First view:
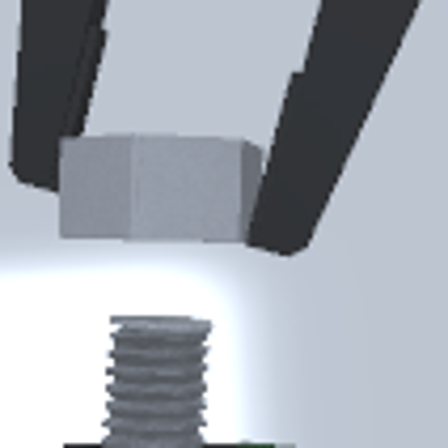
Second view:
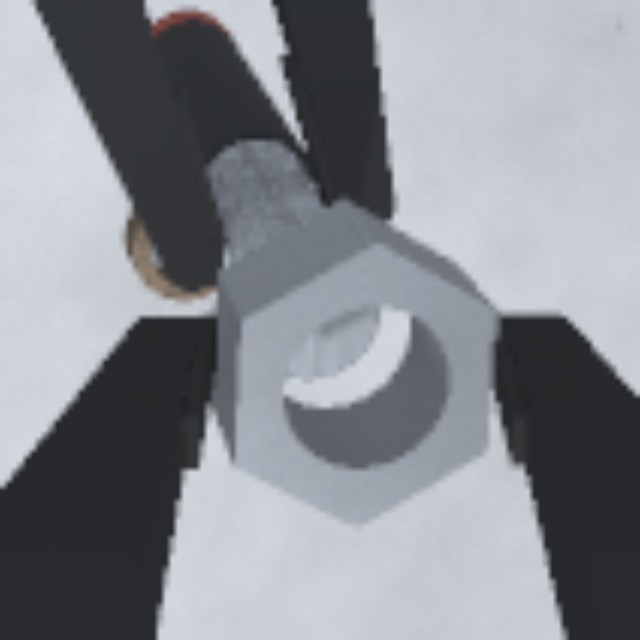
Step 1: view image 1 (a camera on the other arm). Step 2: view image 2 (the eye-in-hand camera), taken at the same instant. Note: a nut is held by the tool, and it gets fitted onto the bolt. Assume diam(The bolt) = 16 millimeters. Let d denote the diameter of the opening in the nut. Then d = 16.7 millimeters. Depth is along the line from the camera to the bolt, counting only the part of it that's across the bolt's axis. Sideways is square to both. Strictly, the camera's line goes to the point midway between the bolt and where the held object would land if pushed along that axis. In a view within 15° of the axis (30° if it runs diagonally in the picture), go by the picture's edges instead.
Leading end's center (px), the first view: [161, 240]
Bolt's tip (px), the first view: [160, 317]
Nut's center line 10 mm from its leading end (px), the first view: [163, 169]
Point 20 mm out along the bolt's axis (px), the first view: [169, 178]
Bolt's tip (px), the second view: [314, 317]
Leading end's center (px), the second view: [334, 333]
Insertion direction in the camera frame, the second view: [-0.20, -0.24, 0.95]
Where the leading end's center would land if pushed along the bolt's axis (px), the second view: [314, 293]
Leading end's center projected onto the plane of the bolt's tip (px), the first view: [156, 319]
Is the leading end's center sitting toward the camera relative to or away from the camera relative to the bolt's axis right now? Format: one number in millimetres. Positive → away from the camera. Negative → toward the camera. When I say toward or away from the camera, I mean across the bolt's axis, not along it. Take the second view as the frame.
-2.6
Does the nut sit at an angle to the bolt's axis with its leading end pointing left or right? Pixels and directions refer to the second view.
Left
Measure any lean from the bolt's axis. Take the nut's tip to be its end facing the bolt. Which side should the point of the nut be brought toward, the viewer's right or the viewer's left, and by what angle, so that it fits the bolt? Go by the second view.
The viewer's right, 2°
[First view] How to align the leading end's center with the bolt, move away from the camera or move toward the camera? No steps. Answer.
Away
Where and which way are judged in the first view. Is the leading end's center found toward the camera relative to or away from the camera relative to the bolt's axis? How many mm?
Toward, 2.8 mm
